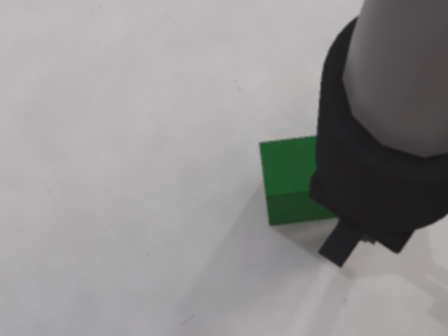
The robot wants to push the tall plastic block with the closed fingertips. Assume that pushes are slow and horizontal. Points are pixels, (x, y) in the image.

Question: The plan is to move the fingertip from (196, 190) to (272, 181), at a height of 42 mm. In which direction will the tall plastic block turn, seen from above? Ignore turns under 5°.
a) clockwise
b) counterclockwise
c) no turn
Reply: c

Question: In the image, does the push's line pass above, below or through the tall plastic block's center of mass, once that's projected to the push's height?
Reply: Through it

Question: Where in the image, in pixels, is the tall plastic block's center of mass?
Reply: (306, 181)

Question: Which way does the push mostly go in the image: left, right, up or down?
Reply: right
